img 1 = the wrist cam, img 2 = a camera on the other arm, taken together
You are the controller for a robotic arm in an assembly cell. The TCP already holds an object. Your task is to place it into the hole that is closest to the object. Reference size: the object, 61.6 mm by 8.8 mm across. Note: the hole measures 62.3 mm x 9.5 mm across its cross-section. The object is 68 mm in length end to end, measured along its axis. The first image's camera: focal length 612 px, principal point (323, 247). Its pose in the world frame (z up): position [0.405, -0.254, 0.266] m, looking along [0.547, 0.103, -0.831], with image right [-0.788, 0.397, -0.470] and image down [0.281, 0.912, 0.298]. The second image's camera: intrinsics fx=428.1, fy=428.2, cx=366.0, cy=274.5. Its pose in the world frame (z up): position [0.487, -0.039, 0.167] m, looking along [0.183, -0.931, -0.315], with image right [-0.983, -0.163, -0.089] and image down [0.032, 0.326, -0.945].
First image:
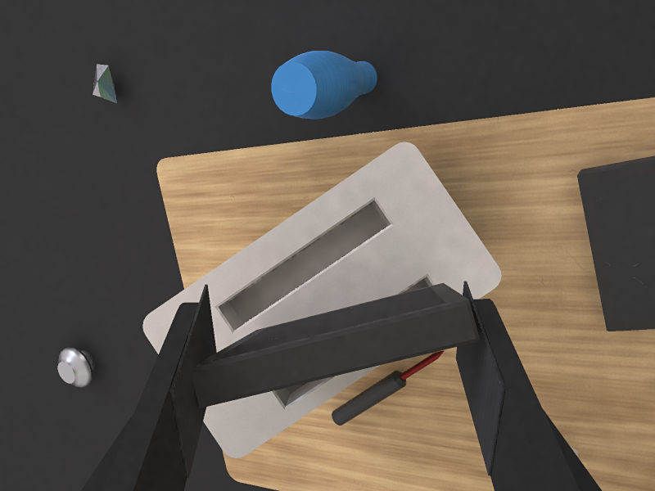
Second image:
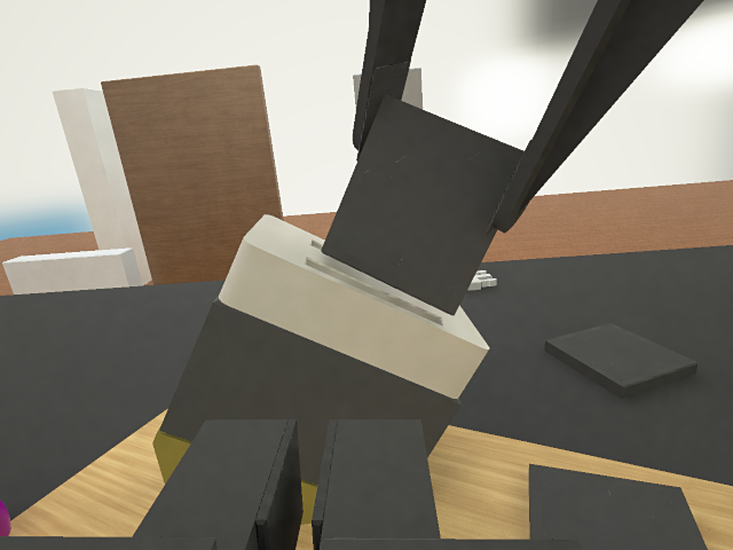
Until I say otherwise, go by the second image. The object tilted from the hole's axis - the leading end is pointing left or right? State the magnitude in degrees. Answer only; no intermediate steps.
right, 4 degrees
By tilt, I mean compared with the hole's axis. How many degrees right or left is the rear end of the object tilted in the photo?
4° left.
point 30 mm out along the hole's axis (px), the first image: (356, 359)
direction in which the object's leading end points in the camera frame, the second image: [-0.39, 0.89, 0.22]
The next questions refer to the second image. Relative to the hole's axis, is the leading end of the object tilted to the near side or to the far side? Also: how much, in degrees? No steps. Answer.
near side, 2 degrees
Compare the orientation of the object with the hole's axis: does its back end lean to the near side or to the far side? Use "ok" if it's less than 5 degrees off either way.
ok
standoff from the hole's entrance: 3.7 mm
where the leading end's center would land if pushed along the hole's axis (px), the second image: (383, 289)
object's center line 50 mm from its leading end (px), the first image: (337, 343)
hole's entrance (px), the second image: (377, 292)
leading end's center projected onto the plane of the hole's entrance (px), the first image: (351, 318)
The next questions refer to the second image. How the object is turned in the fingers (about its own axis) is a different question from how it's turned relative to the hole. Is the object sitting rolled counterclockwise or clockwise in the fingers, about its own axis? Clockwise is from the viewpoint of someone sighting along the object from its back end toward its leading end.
counterclockwise
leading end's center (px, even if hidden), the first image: (351, 319)
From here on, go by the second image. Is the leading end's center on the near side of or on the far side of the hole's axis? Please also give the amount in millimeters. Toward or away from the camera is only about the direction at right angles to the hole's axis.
far side, 7.7 mm
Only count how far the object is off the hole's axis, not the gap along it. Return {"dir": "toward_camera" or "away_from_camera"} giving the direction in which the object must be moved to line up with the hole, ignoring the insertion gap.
{"dir": "toward_camera"}
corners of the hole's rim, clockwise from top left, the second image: (308, 257), (440, 317), (445, 326), (306, 264)
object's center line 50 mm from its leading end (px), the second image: (437, 170)
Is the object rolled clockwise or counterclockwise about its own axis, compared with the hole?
clockwise
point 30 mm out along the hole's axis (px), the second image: (412, 227)
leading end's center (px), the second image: (387, 282)
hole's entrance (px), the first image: (355, 342)
